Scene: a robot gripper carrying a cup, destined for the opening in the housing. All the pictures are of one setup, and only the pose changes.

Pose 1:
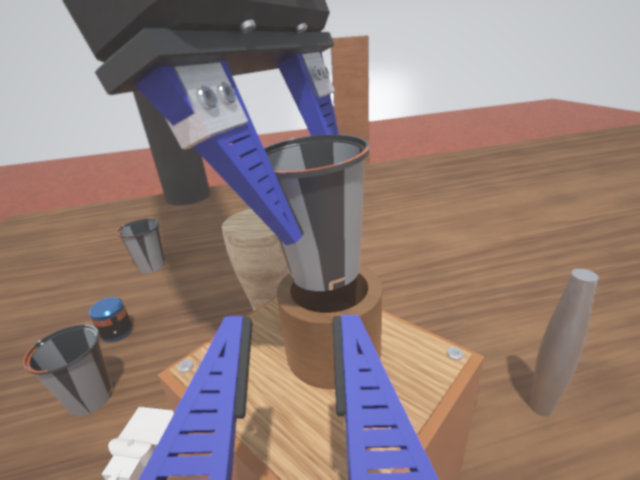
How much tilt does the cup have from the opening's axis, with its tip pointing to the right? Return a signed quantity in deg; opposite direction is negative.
3
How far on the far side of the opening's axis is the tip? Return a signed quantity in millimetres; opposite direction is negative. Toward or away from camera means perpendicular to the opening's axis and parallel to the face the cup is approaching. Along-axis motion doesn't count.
3.6
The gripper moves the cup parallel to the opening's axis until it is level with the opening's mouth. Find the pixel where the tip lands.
[326, 282]

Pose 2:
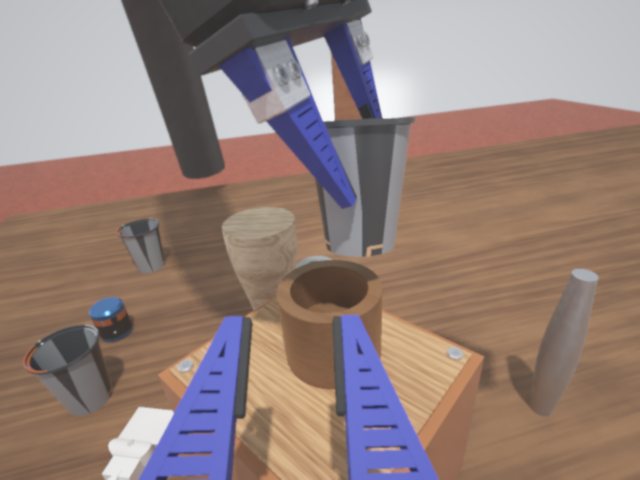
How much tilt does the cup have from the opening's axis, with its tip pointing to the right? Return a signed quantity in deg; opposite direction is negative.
-1
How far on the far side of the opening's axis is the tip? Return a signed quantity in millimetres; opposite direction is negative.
10.7
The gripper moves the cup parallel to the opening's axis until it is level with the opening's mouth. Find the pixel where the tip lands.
[360, 271]

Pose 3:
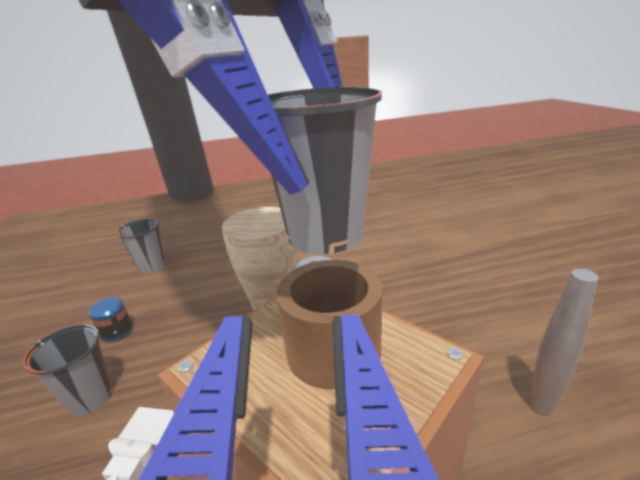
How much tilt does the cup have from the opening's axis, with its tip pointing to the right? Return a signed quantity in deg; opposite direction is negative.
0
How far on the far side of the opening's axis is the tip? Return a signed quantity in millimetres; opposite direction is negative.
0.0
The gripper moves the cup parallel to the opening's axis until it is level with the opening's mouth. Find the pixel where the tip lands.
[329, 287]

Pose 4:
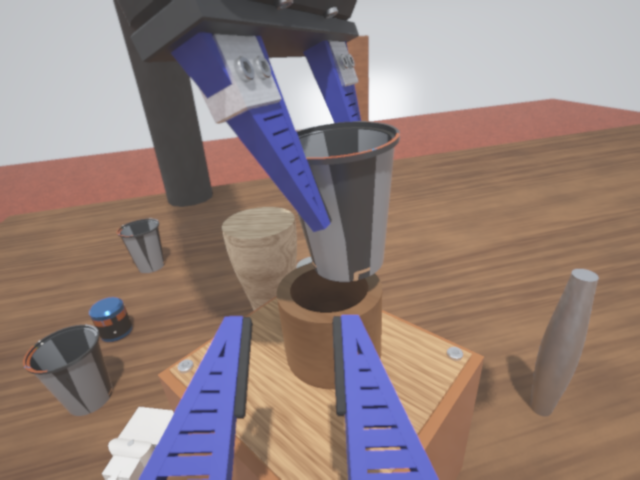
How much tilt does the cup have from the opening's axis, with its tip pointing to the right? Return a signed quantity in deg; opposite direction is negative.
3
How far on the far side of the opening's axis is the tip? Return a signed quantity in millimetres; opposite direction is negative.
3.2
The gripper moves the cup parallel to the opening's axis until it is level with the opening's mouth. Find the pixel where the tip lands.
[348, 281]

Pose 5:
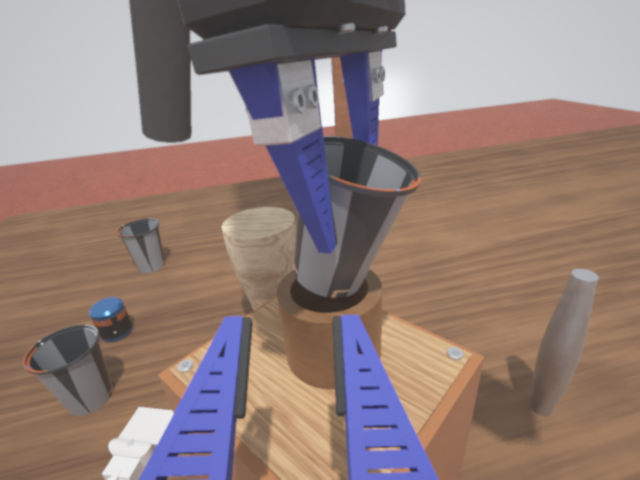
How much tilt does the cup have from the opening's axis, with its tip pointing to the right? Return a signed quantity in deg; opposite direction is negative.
-16
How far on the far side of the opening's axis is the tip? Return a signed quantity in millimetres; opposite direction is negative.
2.0
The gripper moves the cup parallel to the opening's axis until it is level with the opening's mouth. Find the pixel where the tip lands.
[328, 284]

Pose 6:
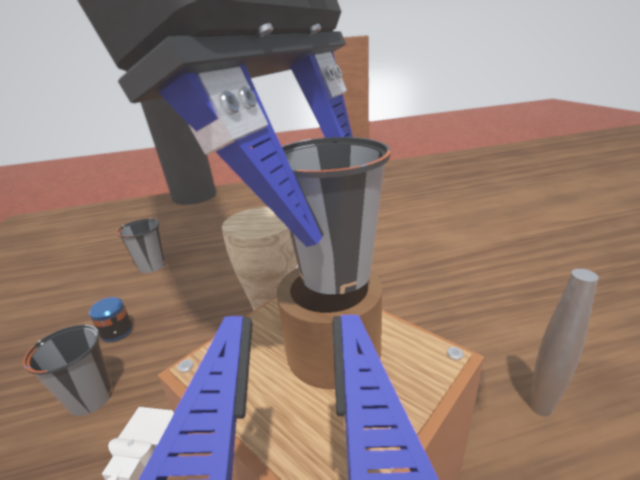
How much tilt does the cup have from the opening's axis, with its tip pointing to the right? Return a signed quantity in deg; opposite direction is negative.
0
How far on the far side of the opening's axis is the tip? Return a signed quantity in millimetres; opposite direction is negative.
1.4
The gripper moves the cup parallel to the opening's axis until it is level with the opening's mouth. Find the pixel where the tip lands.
[336, 285]

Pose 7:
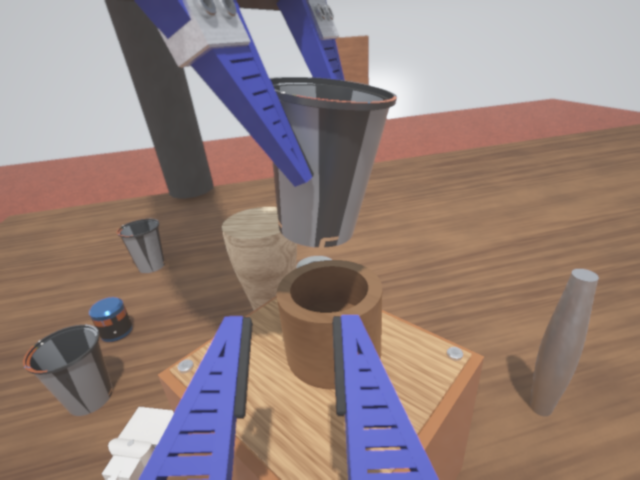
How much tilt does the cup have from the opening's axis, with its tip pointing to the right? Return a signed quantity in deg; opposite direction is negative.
-9
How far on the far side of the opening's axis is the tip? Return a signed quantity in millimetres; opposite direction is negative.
1.6
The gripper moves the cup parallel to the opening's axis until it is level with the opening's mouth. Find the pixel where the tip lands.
[321, 285]

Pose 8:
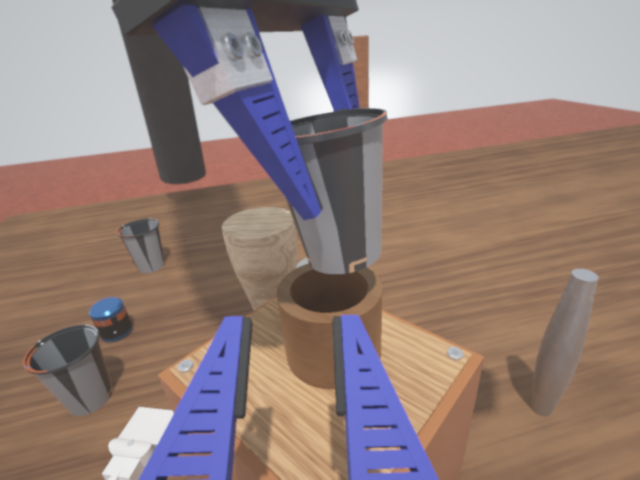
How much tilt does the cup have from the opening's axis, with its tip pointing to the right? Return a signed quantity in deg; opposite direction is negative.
6
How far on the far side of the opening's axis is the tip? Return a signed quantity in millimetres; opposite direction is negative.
-1.8
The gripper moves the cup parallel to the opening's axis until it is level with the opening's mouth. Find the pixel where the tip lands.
[345, 289]
